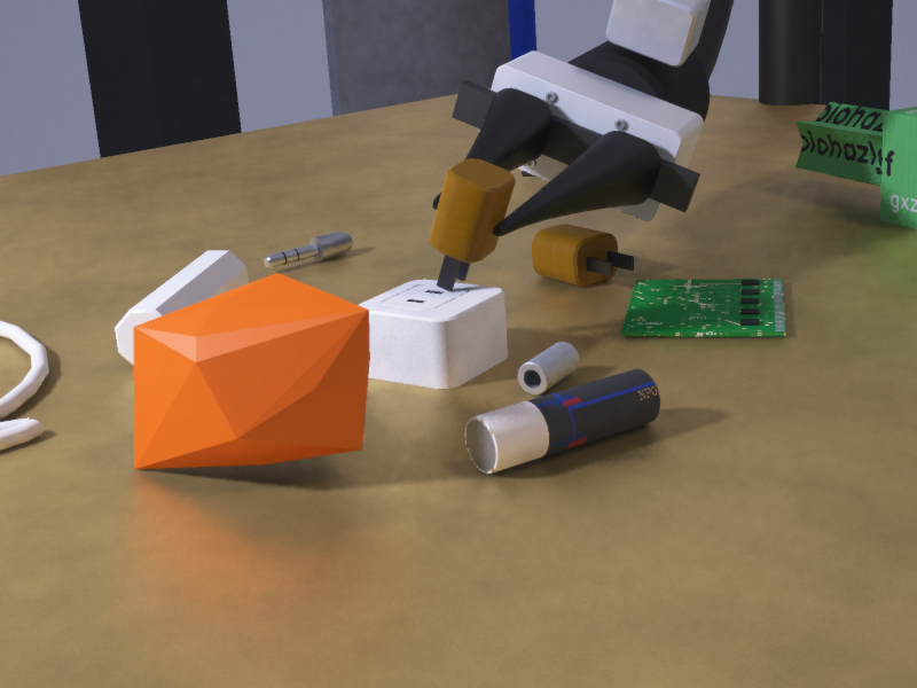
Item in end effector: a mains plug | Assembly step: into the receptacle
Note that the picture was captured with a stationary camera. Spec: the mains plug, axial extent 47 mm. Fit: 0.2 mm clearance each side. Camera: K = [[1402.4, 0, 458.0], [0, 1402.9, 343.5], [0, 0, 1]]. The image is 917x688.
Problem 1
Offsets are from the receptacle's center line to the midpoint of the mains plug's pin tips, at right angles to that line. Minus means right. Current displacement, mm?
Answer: -10 mm

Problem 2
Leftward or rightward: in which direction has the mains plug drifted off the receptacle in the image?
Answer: Rightward

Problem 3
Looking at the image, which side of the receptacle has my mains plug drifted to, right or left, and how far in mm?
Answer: Right, 10 mm

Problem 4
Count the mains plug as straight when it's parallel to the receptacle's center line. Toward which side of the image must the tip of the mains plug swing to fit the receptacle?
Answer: Right

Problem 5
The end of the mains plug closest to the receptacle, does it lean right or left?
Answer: It leans left.

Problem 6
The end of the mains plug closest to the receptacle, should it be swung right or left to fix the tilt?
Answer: It should be swung right.

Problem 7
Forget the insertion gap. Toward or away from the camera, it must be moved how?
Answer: Toward the camera

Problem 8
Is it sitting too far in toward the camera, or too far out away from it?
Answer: Too far out away from it

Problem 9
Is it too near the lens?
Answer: No

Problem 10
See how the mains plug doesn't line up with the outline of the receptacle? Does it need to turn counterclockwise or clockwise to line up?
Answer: clockwise

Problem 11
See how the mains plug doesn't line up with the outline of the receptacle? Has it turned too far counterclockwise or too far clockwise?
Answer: counterclockwise

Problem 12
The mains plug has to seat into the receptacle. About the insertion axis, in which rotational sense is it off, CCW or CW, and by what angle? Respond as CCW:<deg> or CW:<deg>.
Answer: CCW:10

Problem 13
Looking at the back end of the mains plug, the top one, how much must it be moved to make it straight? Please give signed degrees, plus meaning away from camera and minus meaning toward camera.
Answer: +12°

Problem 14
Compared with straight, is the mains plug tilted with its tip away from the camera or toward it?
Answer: It's tilted with its tip away from the camera.

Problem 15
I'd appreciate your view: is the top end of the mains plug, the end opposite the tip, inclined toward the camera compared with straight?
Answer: Yes
